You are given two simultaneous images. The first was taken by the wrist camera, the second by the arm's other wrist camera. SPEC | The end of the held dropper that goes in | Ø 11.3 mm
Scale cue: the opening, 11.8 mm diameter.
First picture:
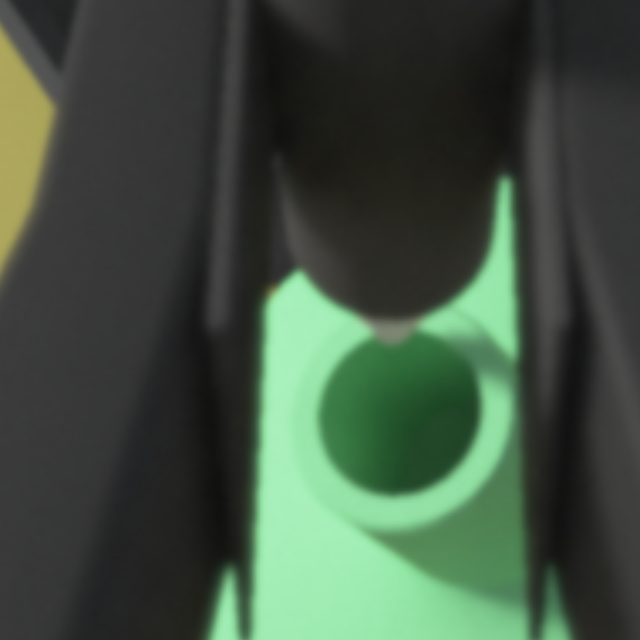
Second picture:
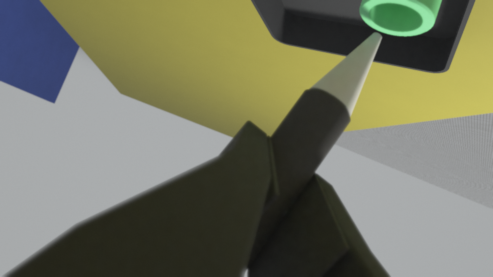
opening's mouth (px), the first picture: (399, 411)
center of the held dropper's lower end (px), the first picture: (391, 327)
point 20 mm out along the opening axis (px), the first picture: (308, 332)
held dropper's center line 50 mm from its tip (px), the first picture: (390, 29)
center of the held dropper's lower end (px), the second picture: (377, 35)
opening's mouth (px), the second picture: (395, 18)
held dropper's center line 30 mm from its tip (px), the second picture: (306, 135)
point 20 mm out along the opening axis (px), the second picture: (367, 99)
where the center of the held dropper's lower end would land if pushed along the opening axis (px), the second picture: (381, 25)
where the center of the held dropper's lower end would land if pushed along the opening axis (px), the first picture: (403, 338)
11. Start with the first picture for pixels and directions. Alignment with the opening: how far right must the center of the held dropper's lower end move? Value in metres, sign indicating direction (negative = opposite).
0.000
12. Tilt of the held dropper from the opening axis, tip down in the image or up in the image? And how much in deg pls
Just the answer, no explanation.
down, 1°
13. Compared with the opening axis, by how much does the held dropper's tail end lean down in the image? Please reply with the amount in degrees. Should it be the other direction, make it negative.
-1
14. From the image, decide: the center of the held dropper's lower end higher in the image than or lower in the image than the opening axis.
higher
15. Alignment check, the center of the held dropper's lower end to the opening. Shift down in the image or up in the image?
down
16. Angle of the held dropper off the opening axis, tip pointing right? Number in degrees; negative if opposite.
-16
